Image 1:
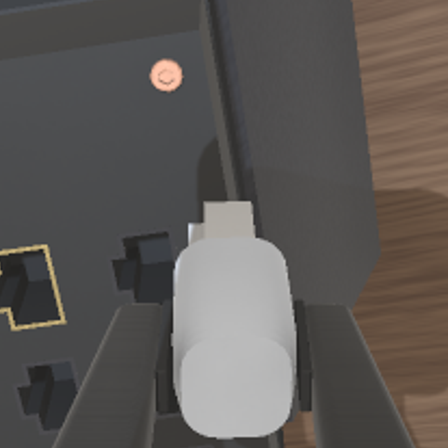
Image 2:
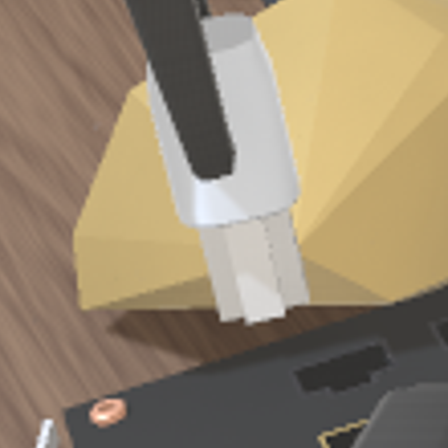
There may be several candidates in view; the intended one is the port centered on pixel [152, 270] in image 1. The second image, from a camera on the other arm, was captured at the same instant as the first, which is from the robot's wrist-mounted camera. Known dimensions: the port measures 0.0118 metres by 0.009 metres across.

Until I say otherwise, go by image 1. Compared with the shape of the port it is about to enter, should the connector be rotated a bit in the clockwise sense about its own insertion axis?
No

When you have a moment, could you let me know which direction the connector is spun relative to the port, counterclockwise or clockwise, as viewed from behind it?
Clockwise

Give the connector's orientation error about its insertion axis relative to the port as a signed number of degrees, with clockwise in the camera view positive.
9°

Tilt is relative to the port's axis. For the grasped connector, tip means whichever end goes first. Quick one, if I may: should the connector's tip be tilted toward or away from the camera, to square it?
Away

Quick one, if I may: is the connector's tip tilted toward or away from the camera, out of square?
Toward

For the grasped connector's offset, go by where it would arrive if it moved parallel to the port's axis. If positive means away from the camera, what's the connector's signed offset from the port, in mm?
-9 mm

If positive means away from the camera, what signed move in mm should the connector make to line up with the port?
+9 mm

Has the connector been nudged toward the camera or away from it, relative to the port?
Toward it

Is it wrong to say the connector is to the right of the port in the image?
No

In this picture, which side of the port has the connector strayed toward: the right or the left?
It has strayed toward the right.

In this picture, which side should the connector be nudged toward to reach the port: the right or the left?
It should be nudged toward the left.
